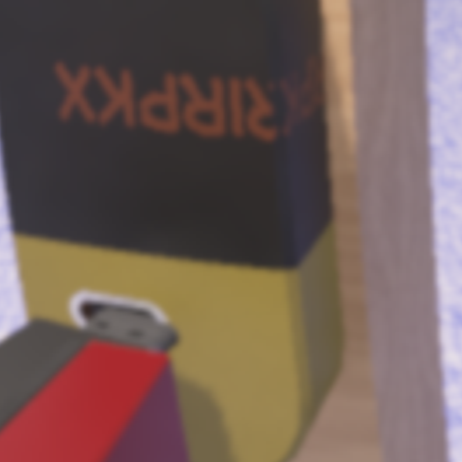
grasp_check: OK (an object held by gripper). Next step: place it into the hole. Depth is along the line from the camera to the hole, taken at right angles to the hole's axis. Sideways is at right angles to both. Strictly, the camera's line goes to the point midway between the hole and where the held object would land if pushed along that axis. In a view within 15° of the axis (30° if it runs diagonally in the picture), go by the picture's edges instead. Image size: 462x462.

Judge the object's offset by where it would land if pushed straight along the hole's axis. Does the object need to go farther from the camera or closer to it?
Farther from the camera, by 3.2 mm.
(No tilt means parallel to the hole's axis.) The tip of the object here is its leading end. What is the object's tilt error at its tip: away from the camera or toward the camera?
The tip is off by 6° toward the camera.
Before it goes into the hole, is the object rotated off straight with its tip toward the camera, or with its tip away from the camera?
It's rotated with its tip toward the camera.
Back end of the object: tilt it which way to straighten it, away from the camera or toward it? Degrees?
Toward the camera, 6°
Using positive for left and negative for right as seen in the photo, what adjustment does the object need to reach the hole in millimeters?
+2.0 mm
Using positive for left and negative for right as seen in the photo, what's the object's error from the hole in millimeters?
-2.0 mm
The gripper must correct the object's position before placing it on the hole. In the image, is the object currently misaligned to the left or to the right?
To the right
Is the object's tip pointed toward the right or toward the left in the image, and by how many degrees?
Toward the right, 6°
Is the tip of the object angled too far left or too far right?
Too far right
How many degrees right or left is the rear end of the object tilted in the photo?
6° left.
